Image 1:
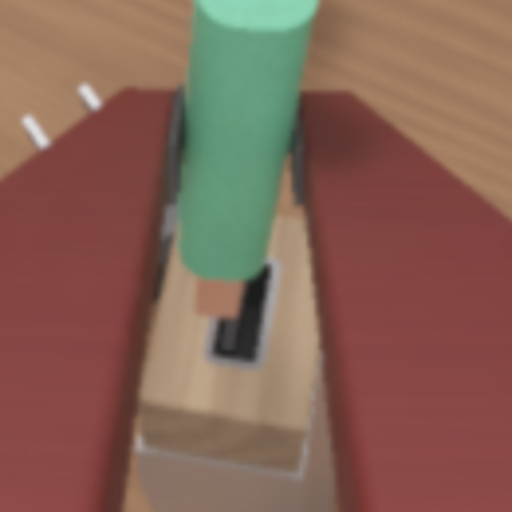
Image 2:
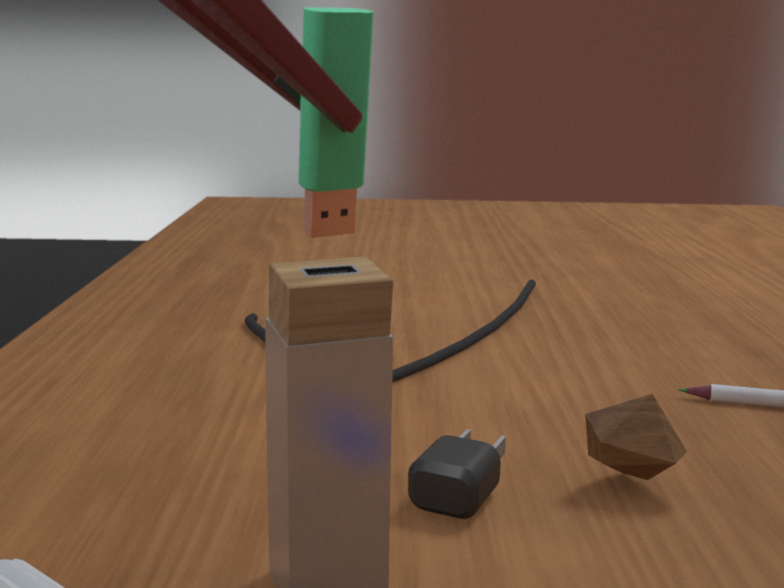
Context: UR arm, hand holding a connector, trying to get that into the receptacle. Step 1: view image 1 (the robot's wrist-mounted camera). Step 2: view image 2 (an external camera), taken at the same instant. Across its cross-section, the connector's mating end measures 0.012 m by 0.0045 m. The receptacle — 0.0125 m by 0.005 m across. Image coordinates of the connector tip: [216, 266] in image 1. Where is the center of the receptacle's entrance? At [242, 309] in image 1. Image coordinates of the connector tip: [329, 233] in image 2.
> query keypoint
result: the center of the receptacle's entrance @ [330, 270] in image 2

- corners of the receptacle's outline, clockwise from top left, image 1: [229, 257], [273, 264], [255, 363], [210, 356]
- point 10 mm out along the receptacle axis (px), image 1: [246, 268]
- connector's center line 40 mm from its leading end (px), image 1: [245, 43]
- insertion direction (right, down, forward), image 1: [-0.06, 0.65, 0.76]
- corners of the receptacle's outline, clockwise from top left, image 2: [302, 269], [351, 265], [357, 272], [308, 275]
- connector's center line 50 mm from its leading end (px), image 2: [338, 21]
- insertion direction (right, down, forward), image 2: [-0.06, 0.94, 0.34]
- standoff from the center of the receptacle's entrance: 0.0086 m
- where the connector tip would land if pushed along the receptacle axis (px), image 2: [328, 266]
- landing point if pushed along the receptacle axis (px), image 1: [215, 301]
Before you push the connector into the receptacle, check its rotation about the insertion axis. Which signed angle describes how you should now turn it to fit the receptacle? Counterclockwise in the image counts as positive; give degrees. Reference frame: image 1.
-9°
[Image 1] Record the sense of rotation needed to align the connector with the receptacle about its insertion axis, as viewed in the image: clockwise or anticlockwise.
clockwise
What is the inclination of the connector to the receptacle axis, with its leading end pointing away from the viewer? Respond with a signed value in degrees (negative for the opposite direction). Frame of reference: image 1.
0
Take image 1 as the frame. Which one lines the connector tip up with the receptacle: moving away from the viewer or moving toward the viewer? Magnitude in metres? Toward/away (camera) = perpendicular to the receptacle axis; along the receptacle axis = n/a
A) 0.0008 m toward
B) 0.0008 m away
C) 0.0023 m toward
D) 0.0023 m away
A
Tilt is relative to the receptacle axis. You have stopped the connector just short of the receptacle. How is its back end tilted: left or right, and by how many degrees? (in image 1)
Right, 2°
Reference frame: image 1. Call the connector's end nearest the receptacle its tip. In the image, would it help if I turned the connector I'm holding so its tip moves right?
Yes
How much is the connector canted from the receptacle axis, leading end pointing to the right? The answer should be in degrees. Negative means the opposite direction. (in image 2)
0
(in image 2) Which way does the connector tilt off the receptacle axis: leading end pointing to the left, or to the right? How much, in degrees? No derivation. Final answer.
0 deg
